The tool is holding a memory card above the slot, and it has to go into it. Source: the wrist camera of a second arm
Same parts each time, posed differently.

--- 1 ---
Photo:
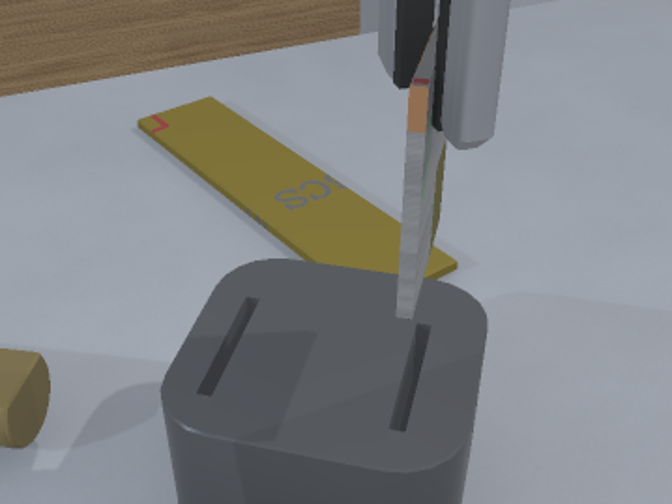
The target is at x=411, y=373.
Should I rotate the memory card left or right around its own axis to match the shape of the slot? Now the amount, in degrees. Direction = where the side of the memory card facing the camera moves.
0°
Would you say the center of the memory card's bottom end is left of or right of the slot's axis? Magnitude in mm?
0.0 mm
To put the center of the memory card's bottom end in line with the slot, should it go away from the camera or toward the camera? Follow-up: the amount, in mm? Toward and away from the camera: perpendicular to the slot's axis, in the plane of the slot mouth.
0.0 mm
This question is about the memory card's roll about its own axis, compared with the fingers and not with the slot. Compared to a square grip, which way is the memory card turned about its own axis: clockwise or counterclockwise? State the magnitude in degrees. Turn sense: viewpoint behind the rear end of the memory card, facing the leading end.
clockwise, 32°
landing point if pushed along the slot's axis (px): x=411, y=373

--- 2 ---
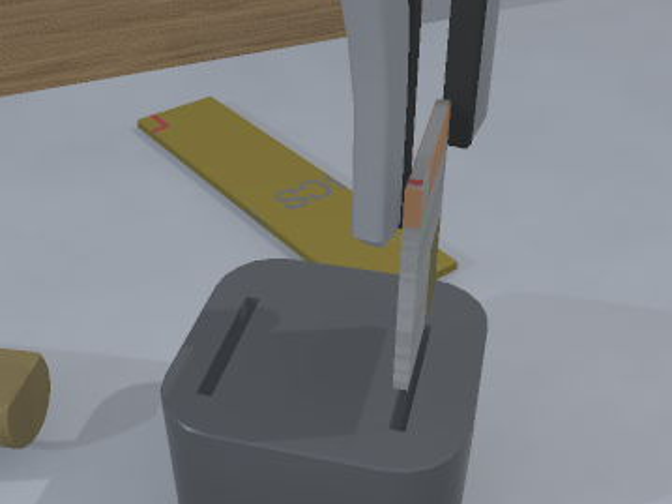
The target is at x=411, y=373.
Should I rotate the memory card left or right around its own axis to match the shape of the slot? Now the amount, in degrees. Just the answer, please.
0°
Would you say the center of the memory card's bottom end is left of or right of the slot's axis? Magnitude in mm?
right, 0.1 mm
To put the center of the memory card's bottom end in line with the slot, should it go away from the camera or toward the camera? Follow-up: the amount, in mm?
0.0 mm
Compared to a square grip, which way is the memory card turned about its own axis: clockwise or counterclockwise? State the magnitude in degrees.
counterclockwise, 13°
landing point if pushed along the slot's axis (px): x=411, y=373

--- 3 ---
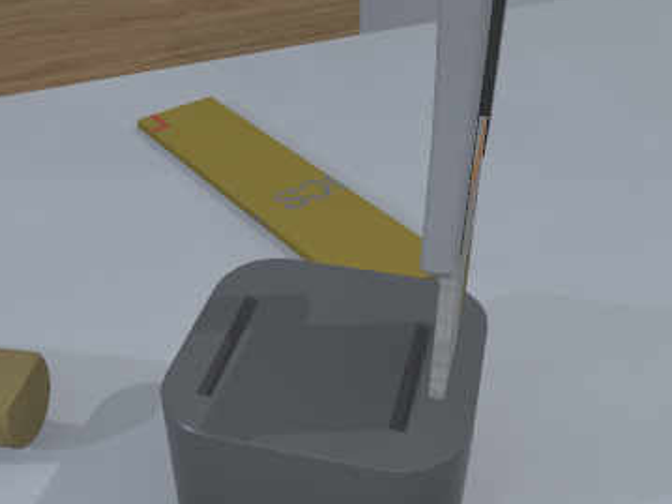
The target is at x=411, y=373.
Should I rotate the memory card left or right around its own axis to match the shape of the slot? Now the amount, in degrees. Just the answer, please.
0°
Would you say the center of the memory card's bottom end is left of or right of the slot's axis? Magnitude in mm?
right, 5.0 mm
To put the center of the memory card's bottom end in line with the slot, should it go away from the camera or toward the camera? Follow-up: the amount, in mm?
toward, 1.6 mm
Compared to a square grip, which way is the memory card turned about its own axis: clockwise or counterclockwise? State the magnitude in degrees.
0°
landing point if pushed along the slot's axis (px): x=445, y=370

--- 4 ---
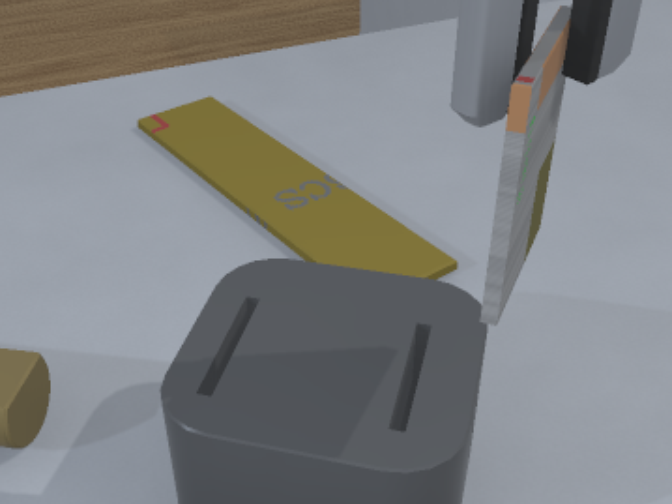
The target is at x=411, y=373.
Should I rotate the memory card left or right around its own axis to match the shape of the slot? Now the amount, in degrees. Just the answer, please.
right, 9°
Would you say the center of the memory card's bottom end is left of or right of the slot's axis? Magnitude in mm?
right, 12.4 mm
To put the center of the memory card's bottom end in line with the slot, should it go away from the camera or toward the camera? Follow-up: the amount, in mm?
away, 1.1 mm
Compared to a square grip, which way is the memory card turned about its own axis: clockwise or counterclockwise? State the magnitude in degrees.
counterclockwise, 29°
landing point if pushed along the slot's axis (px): x=493, y=389

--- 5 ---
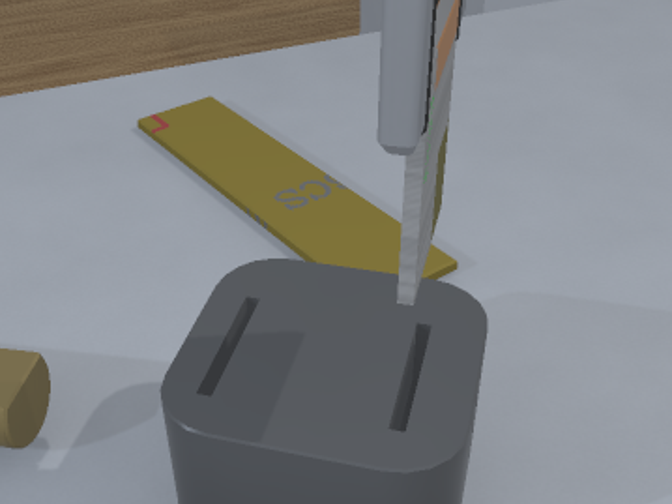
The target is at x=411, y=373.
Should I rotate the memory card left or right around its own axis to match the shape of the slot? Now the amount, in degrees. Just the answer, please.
0°
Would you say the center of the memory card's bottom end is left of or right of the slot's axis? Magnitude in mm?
0.0 mm
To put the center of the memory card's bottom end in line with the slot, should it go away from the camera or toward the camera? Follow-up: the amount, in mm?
0.0 mm
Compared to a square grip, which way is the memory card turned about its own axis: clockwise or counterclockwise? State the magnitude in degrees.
0°
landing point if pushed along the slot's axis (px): x=411, y=373

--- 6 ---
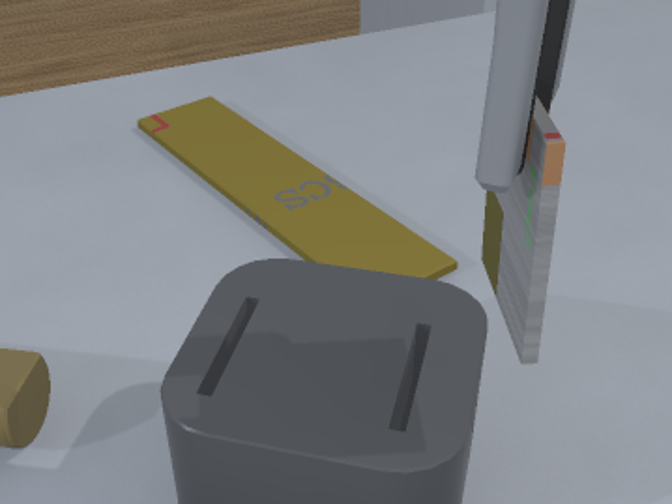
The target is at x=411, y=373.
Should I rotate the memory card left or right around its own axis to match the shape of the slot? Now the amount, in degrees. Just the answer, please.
left, 18°
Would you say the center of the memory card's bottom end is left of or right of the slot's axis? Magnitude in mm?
right, 12.6 mm
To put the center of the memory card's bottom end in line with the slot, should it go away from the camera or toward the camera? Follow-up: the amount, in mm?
away, 0.1 mm
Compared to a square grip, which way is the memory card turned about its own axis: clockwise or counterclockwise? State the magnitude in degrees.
counterclockwise, 27°
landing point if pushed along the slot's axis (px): x=495, y=385

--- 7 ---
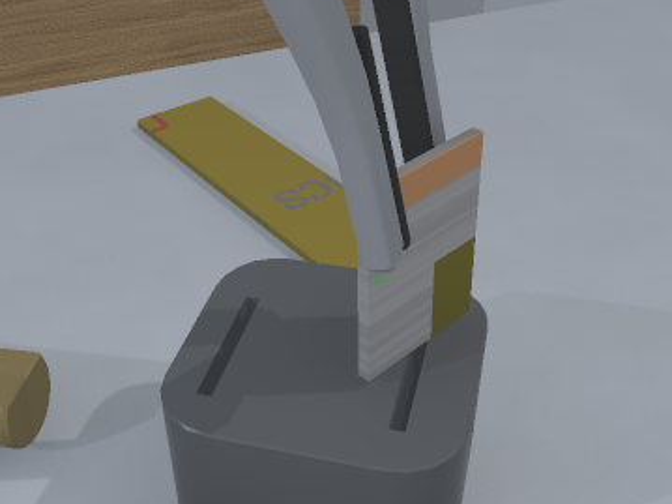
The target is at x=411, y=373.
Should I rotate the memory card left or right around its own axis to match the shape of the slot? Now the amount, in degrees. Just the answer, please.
right, 31°
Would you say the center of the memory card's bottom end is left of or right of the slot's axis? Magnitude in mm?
right, 0.4 mm
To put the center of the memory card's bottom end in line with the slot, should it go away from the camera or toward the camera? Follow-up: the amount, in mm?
toward, 5.6 mm
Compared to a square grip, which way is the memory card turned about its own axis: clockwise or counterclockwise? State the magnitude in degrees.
clockwise, 25°
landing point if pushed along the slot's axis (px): x=415, y=349

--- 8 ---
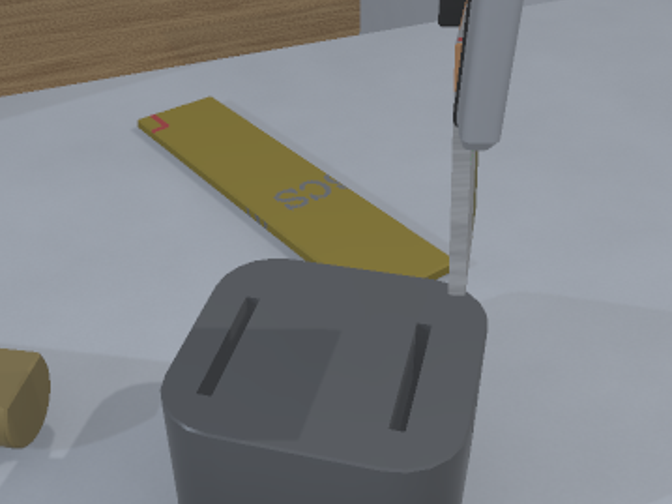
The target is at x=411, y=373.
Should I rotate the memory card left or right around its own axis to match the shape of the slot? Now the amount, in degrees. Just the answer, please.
left, 3°
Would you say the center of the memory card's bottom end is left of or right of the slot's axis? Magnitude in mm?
right, 5.7 mm
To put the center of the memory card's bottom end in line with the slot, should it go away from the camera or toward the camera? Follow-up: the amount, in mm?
toward, 1.2 mm
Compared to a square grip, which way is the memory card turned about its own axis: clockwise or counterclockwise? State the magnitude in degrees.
clockwise, 9°
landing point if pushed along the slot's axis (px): x=449, y=372
